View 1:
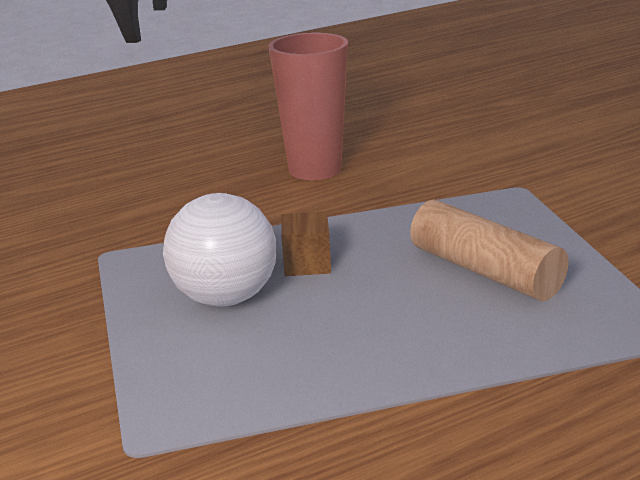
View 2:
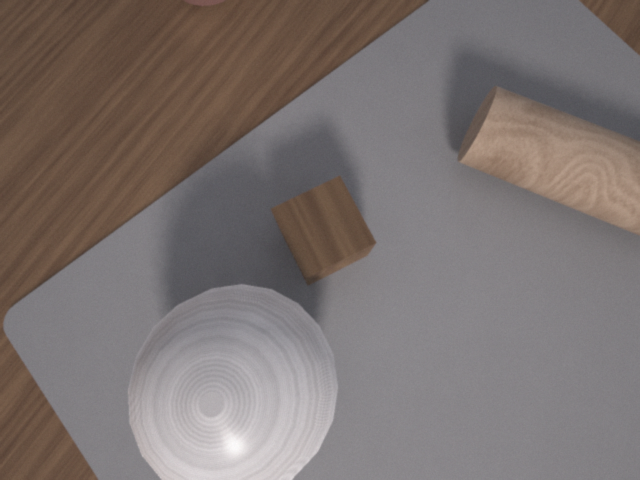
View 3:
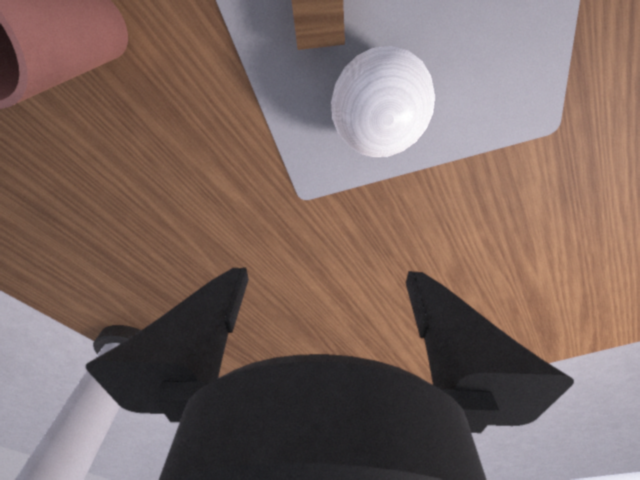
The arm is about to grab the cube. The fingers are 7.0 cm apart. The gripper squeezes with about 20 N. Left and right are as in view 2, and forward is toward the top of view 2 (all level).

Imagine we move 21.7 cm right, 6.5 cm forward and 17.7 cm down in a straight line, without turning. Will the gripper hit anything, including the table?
Yes
